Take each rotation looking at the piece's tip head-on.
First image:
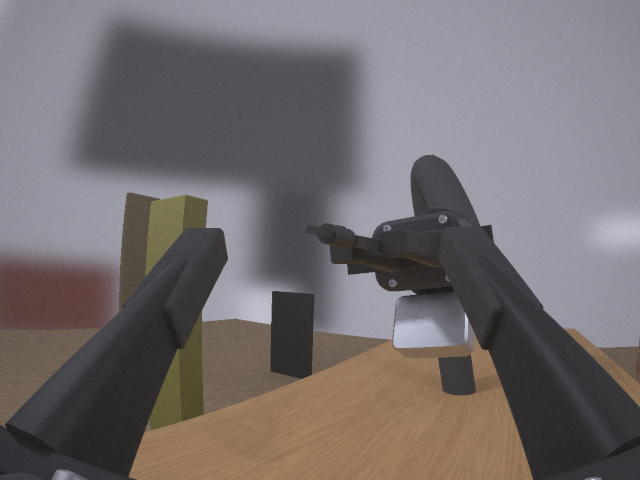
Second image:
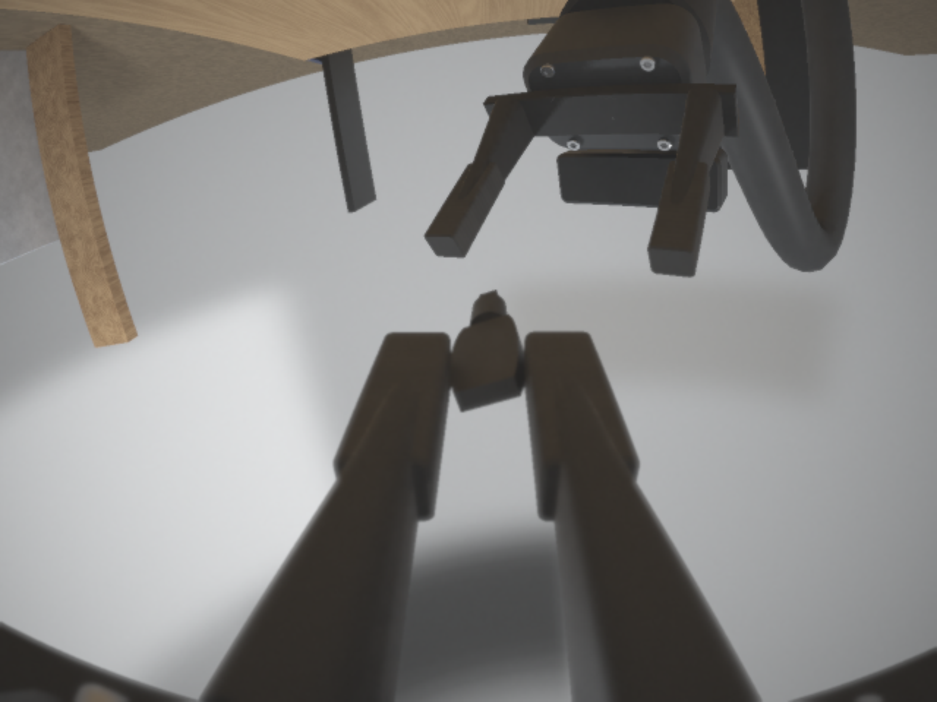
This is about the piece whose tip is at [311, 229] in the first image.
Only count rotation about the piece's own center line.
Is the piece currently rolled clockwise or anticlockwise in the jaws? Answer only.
Clockwise
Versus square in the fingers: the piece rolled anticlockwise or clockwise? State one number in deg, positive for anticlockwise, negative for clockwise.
-18
